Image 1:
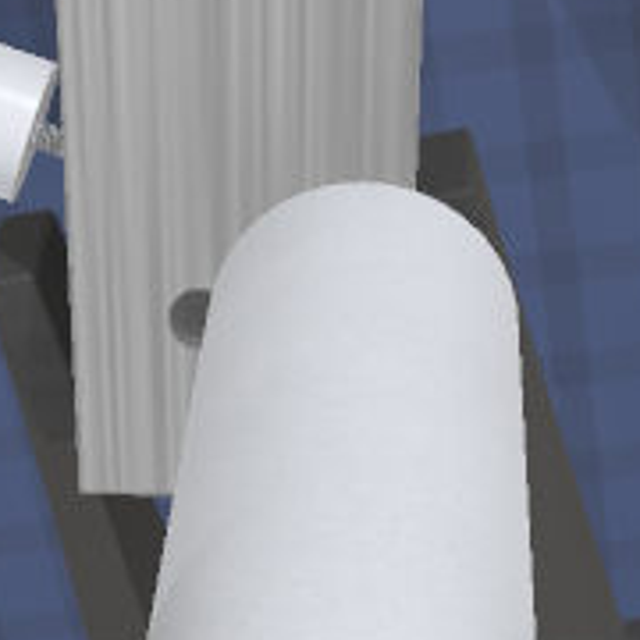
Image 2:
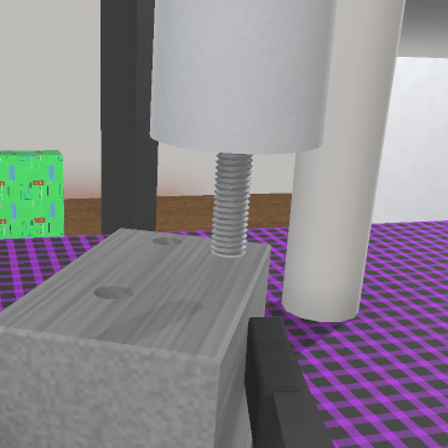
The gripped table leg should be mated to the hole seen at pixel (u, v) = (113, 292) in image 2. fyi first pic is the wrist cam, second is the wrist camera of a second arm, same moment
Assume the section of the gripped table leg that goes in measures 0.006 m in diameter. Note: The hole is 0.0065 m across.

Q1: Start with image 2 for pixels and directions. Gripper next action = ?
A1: Tilt the gripped table leg's tail end 3 deg further from the camera, pivoting on its tip. Shift the gripped table leg 1.9 cm to the left and 0.6 cm nearer to the camera. Then push it straight in.
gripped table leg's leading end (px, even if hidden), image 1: [368, 249]
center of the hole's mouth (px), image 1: [201, 319]
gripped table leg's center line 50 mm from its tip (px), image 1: [352, 500]
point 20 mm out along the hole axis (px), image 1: [179, 394]
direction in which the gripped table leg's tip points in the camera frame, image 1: [0.01, -0.51, 0.86]
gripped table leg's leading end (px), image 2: [228, 252]
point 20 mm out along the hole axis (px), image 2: [116, 168]
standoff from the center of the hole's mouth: 0.6 cm
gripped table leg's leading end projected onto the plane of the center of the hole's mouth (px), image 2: [225, 287]
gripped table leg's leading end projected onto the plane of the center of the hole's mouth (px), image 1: [370, 230]
